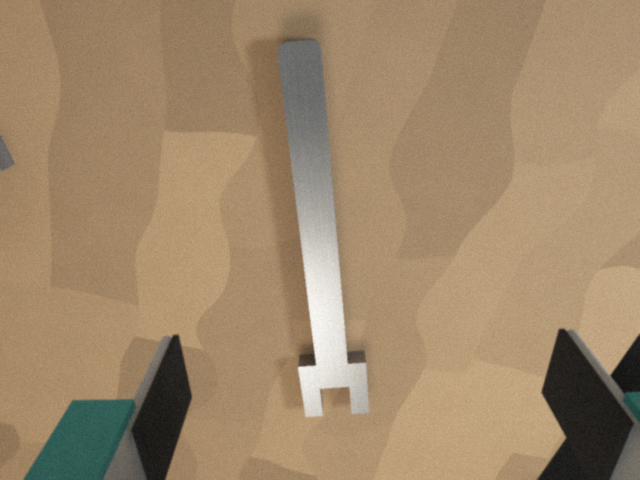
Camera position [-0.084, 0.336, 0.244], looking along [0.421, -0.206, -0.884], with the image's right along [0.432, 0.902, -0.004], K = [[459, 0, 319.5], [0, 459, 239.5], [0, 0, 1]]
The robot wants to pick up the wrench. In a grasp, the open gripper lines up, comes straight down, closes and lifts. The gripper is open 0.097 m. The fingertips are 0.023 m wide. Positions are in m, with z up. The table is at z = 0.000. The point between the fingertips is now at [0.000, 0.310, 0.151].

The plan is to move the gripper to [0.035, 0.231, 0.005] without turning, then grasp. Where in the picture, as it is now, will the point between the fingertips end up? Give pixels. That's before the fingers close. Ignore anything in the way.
[250, 275]

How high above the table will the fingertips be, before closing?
0.005 m

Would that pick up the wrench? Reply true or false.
false

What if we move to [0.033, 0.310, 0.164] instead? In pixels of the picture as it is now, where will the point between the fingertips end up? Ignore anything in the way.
[417, 479]
